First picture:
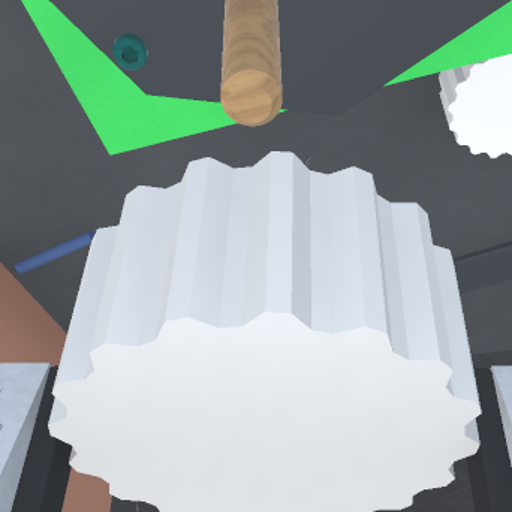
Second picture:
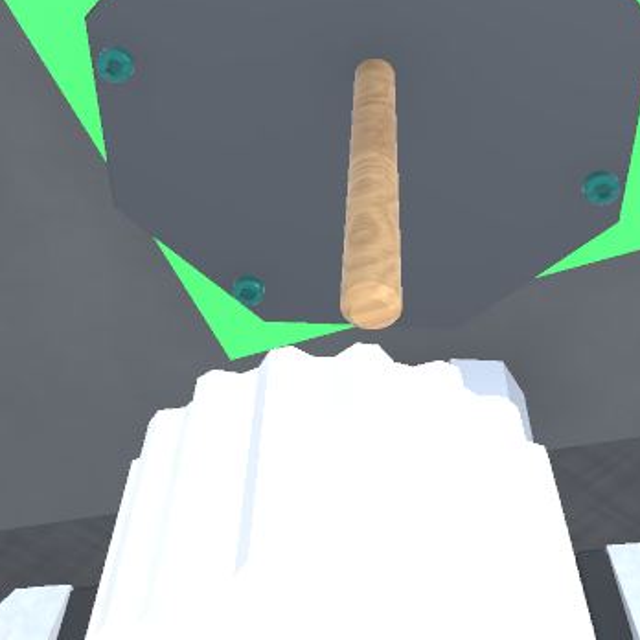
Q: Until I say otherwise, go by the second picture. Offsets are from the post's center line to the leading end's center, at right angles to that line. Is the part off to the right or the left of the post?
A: It's off to the left.
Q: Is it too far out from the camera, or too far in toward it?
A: Too far in toward the camera, 4.2 mm.
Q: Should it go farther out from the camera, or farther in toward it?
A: Farther out from the camera, 4.2 mm.
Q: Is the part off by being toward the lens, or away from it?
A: Toward the lens, 4.2 mm.
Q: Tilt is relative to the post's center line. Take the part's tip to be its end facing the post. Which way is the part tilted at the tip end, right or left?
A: Left
